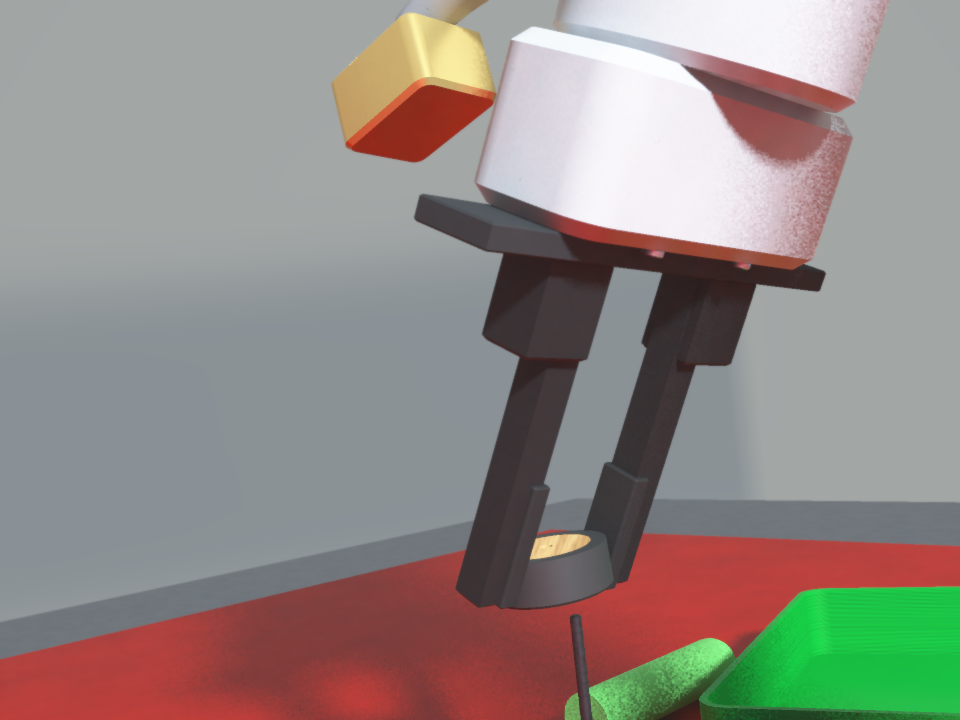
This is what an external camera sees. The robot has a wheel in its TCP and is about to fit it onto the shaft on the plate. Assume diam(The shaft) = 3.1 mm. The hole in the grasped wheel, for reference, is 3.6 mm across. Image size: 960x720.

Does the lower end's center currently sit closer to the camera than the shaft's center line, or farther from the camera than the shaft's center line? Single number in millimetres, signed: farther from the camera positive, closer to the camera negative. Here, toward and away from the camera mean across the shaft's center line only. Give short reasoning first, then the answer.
Lower end at [553, 591], shaft at [575, 614]
Gap along the axis ≈ 7.7 mm
Pushed straight on, it lands at [557, 620]
Its miss has a component of 4.1 px closer to the camera
Scale that way ≈ 0.82 px/mm
Offset = 4.1 / 0.82 = 5.0 mm
Final answer: -5.0
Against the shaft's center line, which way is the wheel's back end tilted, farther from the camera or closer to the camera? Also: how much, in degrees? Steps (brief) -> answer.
Lower end at [553, 591]
10 mm back along its center line: [546, 553]
If it were straight, that would be at [549, 552]
The difference has a component of 0.4 px closer to the camera
At about 0.61 px/mm, that's 0.4 / 0.61 = 0.7 mm
Its back end leans asin(0.7 / 10) = 4° that way, so its lower end points farther from the camera
Final answer: Closer, 4 deg
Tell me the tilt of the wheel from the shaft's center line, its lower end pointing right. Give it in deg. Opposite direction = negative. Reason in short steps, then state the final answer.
Lower end at [553, 591]
10 mm back along its center line: [546, 553]
If it were straight, that would be at [549, 552]
The difference has a component of 2.7 px left
At about 3.86 px/mm, that's 2.7 / 3.86 = 0.7 mm
Its back end leans asin(0.7 / 10) = 4° that way, so its lower end points right
Final answer: 4
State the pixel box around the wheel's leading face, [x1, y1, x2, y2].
[494, 572, 613, 610]
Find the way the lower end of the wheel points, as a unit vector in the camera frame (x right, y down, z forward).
[0.18, 0.98, 0.05]
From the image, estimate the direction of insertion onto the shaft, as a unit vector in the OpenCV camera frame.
[0.11, 0.99, -0.02]
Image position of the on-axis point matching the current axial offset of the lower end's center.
[572, 585]
